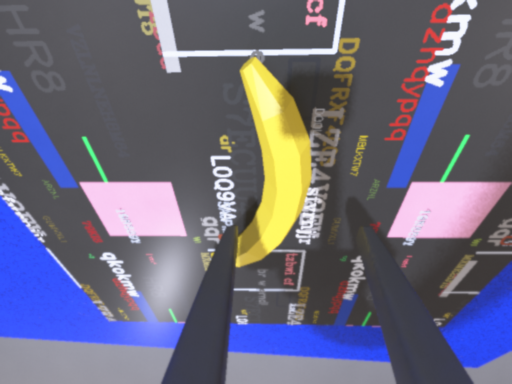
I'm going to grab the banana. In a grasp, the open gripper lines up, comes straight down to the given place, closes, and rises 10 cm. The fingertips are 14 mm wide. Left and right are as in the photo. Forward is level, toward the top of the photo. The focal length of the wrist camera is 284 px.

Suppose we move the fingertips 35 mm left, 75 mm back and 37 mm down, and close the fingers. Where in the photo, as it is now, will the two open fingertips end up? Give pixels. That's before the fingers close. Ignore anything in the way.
(202, 254) and (280, 255)

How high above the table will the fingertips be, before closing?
16 mm

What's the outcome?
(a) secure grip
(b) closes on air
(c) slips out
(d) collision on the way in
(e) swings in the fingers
c
